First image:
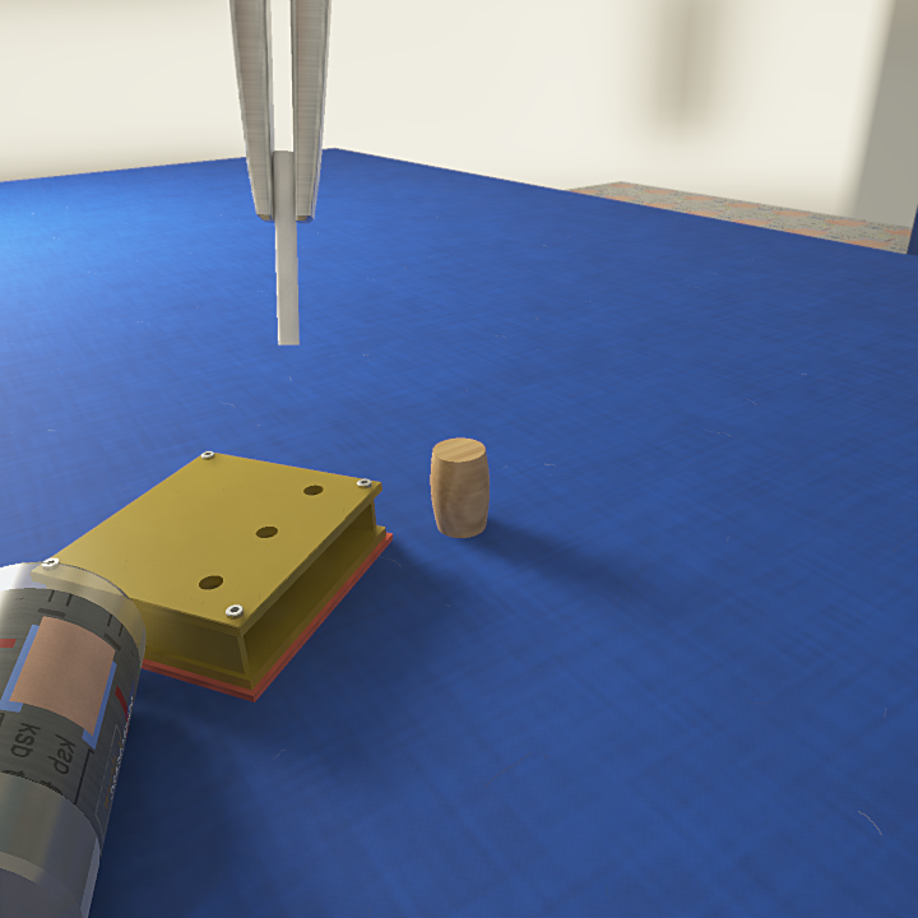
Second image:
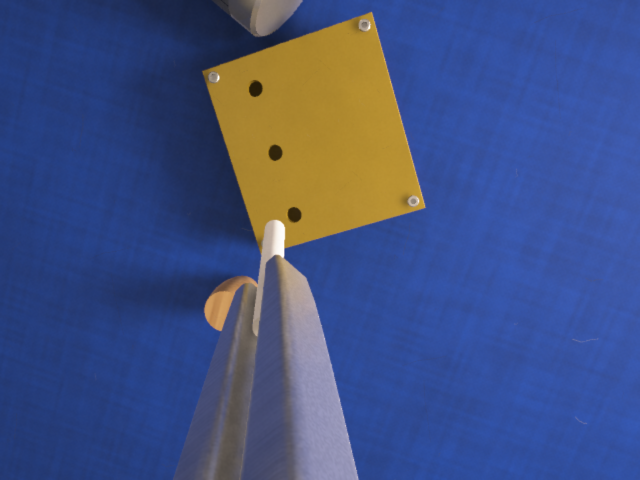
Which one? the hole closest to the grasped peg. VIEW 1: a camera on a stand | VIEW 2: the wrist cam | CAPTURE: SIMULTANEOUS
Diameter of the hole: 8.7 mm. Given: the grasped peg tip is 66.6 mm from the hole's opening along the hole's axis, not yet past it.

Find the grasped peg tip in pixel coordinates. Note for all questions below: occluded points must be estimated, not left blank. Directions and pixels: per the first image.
(288, 344)
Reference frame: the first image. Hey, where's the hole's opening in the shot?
(313, 490)
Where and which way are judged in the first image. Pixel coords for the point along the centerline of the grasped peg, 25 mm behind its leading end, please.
(287, 280)
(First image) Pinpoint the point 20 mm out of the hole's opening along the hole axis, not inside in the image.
(308, 449)
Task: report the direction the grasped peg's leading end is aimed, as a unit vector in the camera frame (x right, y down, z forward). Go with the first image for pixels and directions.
[-0.01, 0.98, 0.19]
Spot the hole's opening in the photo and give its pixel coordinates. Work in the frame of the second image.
(293, 214)
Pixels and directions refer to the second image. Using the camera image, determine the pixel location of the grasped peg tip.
(274, 229)
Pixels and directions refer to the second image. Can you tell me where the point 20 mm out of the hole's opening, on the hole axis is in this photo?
(288, 218)
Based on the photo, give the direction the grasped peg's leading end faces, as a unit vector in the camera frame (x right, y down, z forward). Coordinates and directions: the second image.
[-0.06, -0.40, 0.91]
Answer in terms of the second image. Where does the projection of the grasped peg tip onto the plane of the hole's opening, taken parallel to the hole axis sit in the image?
(297, 213)
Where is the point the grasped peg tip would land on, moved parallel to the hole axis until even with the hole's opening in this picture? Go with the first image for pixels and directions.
(308, 489)
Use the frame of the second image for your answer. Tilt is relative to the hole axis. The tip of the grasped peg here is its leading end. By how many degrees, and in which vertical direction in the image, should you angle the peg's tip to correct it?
15° down
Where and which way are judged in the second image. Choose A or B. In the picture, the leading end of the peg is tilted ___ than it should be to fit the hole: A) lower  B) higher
B
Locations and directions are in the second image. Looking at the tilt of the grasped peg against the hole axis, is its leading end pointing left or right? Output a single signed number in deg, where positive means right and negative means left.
-9
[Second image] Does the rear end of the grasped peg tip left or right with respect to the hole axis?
right
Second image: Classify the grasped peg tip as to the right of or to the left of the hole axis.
right
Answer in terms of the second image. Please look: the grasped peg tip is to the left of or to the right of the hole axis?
right
